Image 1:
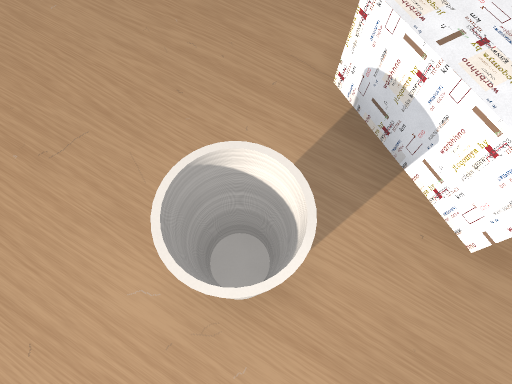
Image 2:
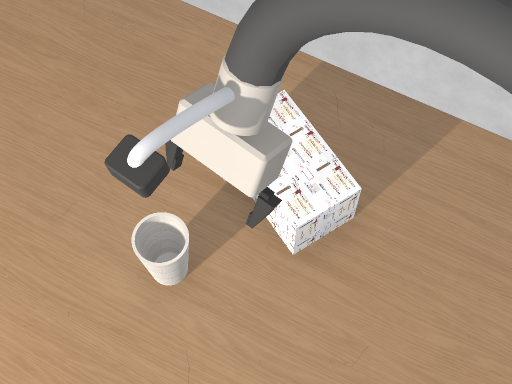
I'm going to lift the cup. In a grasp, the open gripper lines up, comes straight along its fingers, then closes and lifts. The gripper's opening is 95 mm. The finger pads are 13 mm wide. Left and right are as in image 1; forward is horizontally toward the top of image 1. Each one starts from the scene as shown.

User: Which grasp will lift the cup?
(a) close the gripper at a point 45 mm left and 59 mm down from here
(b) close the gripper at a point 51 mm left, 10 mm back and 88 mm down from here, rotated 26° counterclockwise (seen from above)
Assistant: (b)

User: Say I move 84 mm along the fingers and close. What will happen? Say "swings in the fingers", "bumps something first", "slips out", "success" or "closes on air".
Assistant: bumps something first

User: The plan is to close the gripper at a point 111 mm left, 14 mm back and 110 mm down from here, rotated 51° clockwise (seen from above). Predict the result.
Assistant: The body of the gripper hits the cup on the way in.

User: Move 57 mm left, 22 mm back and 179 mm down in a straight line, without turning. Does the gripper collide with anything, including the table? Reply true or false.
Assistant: true

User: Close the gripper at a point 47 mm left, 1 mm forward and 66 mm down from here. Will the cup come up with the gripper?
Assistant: No.

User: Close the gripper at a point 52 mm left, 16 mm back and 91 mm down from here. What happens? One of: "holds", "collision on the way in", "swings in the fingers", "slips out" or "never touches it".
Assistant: holds

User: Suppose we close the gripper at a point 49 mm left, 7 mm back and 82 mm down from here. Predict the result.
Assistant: It's held firmly, and lifts cleanly.

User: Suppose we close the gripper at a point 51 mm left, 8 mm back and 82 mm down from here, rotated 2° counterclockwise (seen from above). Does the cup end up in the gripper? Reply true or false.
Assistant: true
